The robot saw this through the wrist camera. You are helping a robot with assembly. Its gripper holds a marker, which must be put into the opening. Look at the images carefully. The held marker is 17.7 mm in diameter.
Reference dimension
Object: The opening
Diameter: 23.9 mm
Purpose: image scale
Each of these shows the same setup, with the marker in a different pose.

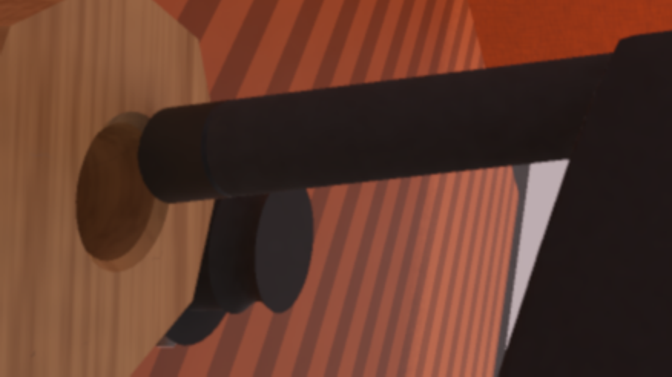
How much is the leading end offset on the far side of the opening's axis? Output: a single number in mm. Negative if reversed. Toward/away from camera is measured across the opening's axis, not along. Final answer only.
7
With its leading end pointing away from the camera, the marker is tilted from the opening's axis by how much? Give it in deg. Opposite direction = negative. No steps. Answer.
7

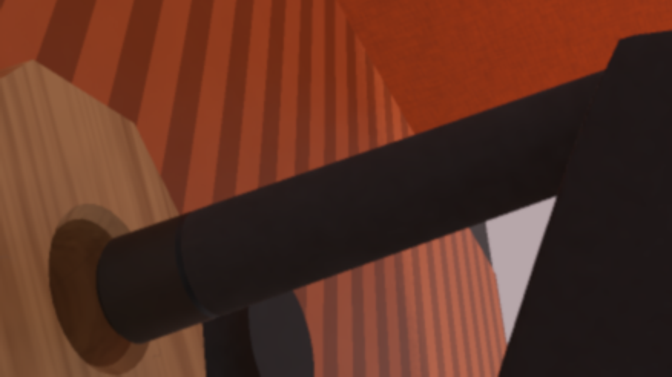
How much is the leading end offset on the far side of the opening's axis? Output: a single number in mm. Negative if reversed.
2
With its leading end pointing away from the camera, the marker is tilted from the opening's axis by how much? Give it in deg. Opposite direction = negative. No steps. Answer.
0

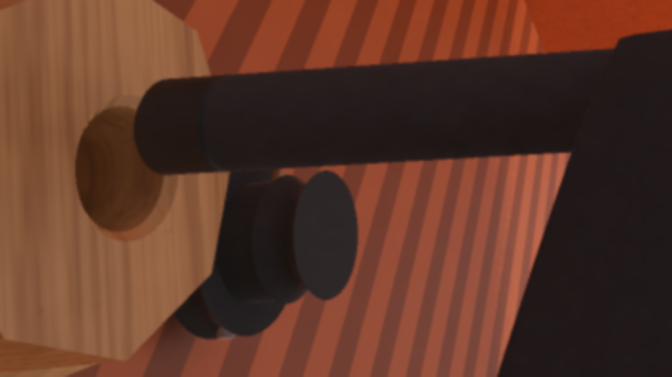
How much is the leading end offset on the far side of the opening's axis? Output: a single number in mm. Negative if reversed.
-5
